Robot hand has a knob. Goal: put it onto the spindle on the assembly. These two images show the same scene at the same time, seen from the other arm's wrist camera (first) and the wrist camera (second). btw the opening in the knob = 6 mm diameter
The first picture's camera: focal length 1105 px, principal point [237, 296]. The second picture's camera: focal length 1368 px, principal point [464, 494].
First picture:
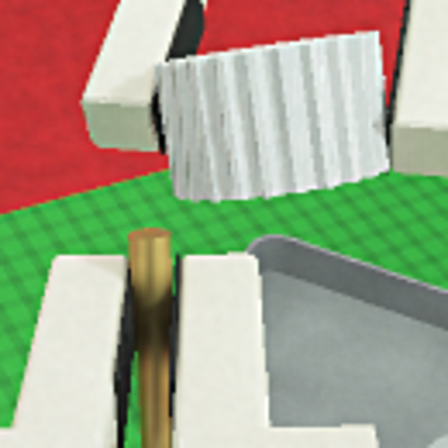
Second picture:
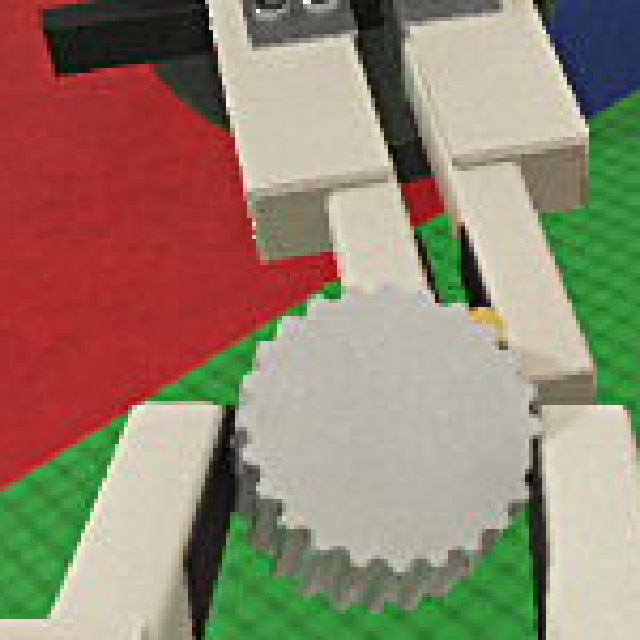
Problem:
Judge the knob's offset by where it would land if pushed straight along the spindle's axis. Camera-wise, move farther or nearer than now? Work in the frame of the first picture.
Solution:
Nearer

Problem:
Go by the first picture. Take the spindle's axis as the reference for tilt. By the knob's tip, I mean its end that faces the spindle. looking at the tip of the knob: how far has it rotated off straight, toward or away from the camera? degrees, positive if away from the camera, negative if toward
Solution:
-5°

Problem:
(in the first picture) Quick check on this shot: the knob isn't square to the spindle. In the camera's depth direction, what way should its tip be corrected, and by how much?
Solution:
Away from the camera, 5°

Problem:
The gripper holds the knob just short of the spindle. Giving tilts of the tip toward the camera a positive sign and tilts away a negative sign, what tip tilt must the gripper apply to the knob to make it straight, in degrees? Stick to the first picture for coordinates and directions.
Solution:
-5°

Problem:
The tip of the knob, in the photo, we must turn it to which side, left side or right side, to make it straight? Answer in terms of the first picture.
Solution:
left

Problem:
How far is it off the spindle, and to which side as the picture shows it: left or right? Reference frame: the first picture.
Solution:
19.3 mm to the right
